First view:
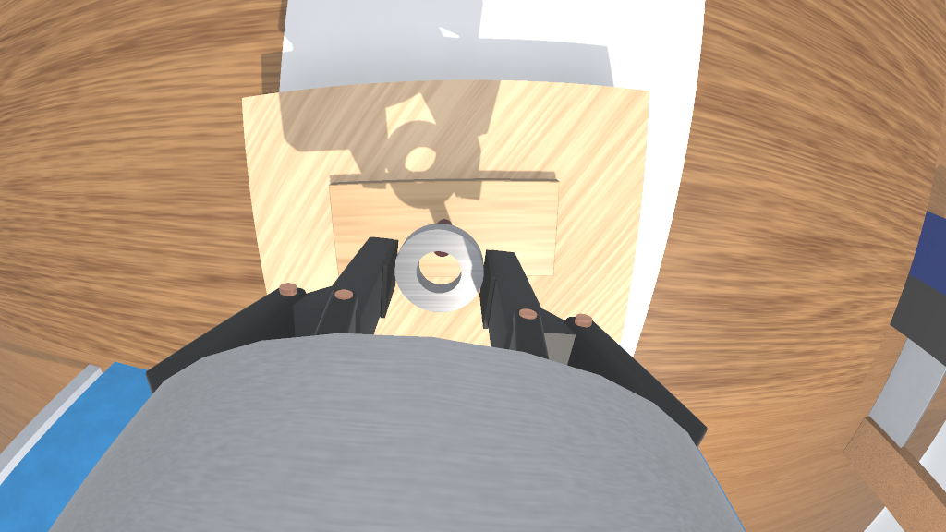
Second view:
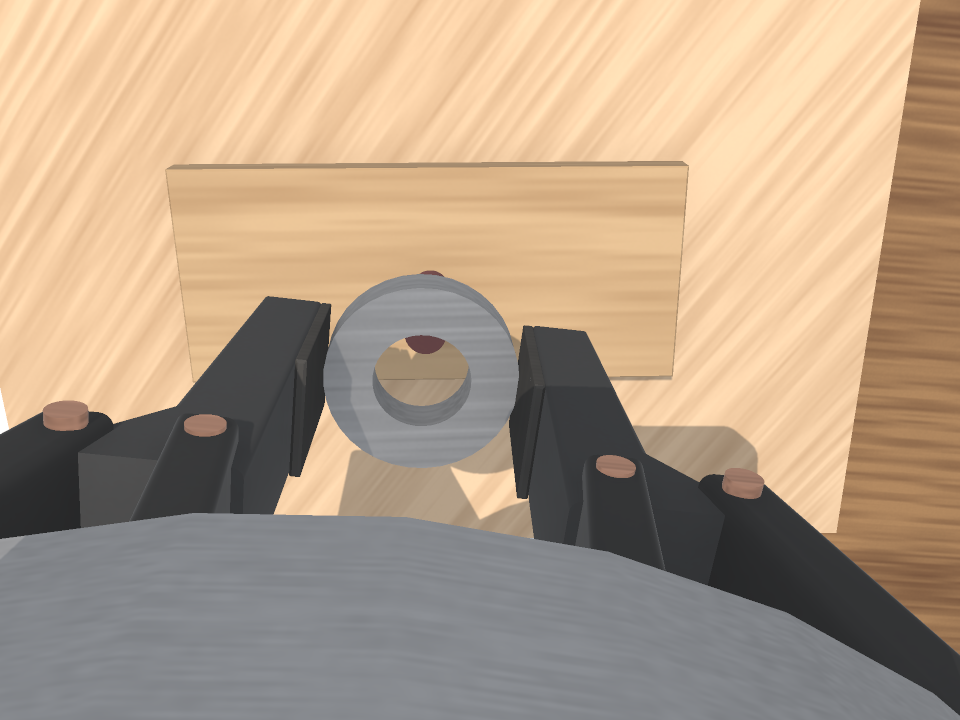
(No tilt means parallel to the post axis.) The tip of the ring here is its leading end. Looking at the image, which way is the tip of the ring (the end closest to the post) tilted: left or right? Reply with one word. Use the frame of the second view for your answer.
left
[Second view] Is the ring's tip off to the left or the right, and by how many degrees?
The left, 2.7°
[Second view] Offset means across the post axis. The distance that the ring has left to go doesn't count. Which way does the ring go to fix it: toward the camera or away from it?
Away from the camera, 1 mm.
